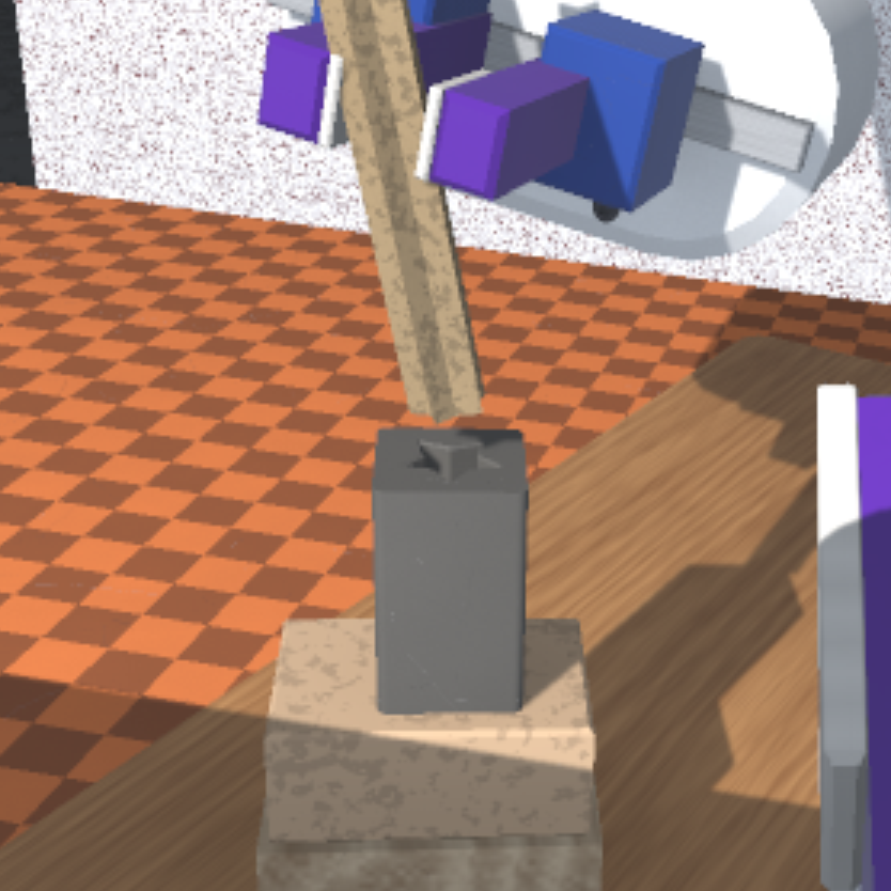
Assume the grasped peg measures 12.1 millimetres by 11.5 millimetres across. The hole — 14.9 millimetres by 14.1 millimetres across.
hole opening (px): (450, 458)
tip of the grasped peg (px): (451, 408)
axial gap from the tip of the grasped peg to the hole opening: 8.9 mm
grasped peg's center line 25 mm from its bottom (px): (418, 252)
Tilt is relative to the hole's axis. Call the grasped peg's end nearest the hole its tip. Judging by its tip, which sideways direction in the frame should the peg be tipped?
Left
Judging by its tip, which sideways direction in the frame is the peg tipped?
Right
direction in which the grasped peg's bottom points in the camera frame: [0.10, 0.87, 0.49]
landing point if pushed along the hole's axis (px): (451, 460)
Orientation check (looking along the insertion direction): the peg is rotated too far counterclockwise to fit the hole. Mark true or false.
False
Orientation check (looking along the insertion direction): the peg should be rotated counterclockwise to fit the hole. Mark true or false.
True
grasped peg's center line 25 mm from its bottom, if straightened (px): (451, 251)
